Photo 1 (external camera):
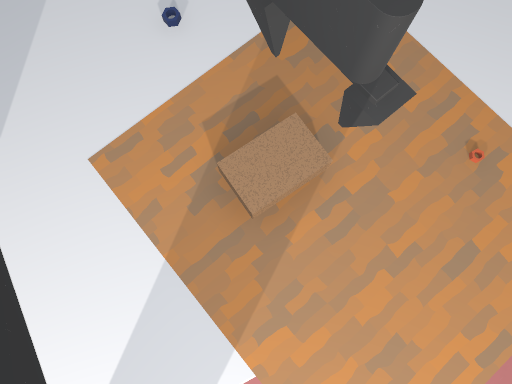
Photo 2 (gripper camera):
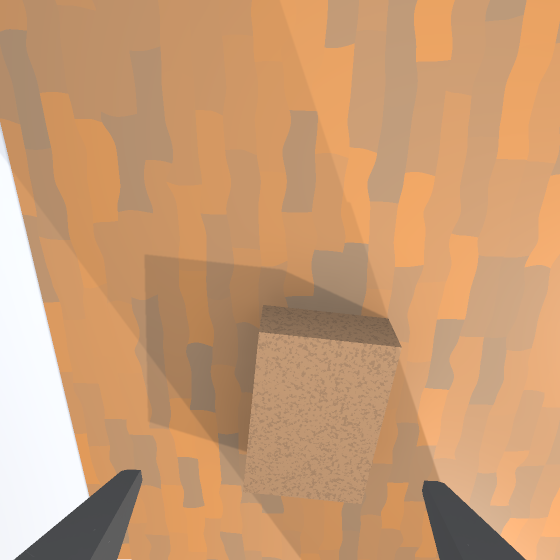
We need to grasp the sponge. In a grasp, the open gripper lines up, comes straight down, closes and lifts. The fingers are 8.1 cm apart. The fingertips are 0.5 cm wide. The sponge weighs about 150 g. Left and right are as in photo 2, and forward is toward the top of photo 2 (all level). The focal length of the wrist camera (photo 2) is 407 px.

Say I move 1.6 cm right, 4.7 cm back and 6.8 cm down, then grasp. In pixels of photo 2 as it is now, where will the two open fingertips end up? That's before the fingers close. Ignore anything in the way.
[235, 432] and [402, 438]

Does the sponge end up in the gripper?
No.
